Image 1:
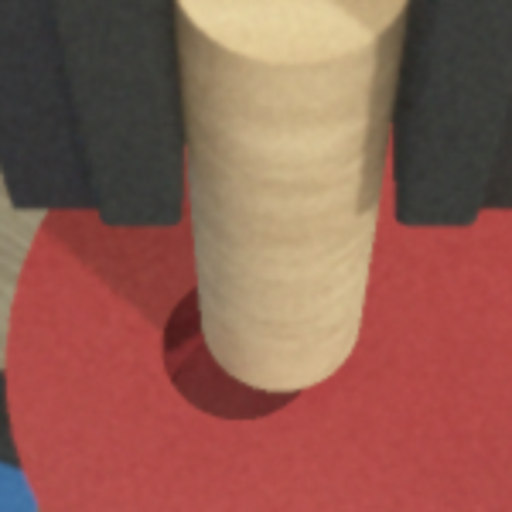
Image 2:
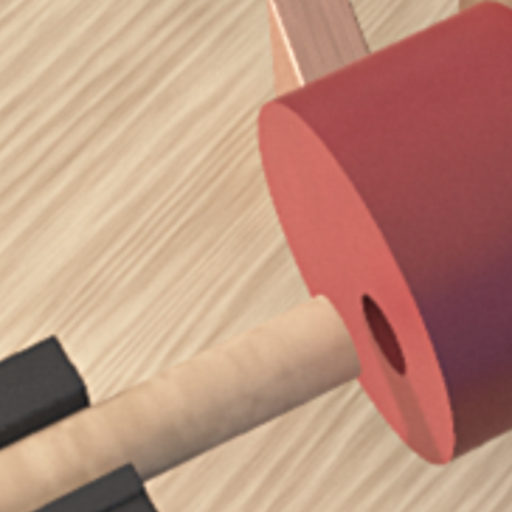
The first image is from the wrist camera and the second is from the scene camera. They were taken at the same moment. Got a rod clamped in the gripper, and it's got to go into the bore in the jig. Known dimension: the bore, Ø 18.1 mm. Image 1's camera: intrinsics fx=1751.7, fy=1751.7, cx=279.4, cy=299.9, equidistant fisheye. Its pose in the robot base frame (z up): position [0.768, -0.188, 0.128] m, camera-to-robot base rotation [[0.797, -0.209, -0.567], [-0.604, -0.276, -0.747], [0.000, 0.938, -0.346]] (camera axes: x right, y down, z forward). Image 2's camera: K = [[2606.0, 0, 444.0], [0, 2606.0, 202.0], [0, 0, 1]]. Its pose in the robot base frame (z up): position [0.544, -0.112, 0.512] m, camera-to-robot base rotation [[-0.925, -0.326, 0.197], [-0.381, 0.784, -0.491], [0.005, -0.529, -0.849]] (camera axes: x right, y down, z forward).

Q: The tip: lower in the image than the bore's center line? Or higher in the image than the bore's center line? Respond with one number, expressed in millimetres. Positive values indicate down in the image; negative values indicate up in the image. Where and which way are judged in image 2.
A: -4
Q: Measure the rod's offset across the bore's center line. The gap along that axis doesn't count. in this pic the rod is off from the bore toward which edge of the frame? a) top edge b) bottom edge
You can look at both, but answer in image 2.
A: a
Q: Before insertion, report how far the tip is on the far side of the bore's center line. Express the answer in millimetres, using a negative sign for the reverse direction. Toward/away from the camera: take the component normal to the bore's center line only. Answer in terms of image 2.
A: 3
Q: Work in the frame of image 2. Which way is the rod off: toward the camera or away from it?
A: Away from the camera, 3 mm.
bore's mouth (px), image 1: (239, 345)
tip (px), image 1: (280, 315)
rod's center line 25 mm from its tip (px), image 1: (283, 230)
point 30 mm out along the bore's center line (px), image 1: (234, 249)
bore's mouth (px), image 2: (383, 334)
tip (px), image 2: (339, 335)
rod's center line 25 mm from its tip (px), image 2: (226, 391)
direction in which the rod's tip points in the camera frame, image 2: [0.87, -0.42, 0.27]
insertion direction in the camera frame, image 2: [0.86, -0.42, 0.27]
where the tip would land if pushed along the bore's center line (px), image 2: (372, 319)
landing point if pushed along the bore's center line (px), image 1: (280, 336)
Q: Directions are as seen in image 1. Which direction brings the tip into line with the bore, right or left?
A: left
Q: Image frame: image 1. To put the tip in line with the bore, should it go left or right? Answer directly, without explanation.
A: left
